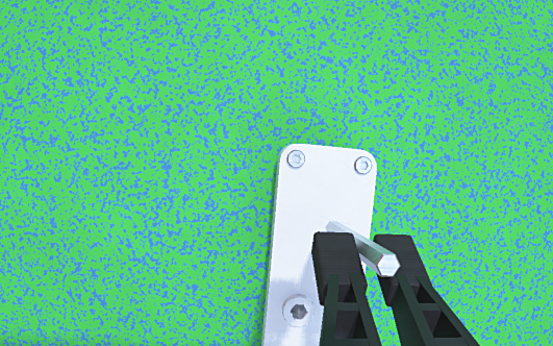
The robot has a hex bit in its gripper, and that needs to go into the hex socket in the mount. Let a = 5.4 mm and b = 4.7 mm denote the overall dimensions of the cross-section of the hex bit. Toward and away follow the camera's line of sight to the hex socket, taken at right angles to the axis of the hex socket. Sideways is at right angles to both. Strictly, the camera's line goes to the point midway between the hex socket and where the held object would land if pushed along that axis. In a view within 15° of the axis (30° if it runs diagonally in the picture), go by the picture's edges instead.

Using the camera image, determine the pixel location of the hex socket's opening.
(298, 311)
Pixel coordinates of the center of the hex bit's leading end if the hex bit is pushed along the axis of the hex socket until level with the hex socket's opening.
(328, 224)
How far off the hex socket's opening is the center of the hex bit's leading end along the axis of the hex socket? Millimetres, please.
8.7 mm
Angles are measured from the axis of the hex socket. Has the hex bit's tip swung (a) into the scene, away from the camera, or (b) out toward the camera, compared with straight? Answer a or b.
a
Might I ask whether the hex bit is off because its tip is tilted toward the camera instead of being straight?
No
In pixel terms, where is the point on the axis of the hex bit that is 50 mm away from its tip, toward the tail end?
(366, 250)
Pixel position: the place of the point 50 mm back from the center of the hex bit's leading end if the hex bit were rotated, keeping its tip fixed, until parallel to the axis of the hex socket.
(367, 260)
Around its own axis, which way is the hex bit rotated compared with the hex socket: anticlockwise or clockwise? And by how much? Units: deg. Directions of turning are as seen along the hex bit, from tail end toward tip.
Anticlockwise, 2°
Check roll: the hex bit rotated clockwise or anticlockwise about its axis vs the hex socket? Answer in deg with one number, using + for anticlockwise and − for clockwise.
2
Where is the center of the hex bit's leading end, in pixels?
(332, 227)
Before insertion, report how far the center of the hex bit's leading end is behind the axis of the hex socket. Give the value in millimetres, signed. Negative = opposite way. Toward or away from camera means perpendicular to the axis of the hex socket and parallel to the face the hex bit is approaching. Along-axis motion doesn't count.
-23.2
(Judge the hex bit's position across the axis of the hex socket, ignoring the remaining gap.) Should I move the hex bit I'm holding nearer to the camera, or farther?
I should move it farther.
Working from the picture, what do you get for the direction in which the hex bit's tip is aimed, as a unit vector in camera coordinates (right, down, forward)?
[-0.01, -0.14, 0.99]
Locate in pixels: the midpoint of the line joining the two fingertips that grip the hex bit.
(361, 244)
